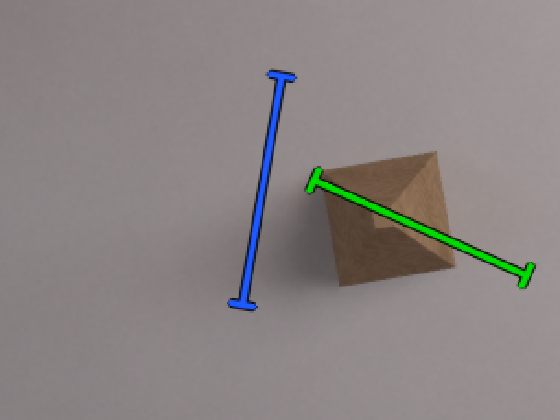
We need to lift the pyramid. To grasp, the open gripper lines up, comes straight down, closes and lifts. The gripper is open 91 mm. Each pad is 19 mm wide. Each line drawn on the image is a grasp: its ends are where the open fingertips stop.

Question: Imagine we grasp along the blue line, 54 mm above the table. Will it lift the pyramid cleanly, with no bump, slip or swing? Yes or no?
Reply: No
